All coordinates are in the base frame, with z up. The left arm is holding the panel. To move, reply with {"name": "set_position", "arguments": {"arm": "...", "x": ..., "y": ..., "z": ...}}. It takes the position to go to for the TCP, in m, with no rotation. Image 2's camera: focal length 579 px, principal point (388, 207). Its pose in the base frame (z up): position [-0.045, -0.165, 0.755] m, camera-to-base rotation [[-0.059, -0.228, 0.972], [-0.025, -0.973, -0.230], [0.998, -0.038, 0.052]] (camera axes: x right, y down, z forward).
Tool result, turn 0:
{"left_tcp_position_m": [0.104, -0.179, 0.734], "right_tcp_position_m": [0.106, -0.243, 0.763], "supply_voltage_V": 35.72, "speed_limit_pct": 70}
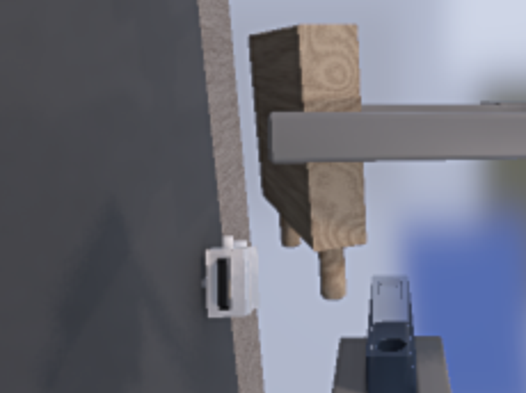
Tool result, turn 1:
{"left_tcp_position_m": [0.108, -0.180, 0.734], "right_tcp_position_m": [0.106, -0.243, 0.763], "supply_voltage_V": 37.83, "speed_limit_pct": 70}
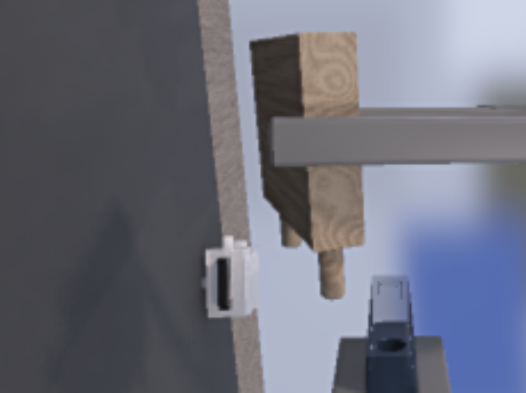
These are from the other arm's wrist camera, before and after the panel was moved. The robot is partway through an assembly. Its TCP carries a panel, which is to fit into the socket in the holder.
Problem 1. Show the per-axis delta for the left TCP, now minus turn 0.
[0.004, -0.001, 0.000]
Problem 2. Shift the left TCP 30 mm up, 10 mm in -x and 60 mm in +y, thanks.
{"name": "set_position", "arguments": {"arm": "left", "x": 0.098, "y": -0.120, "z": 0.764}}
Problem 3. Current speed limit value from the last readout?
70%
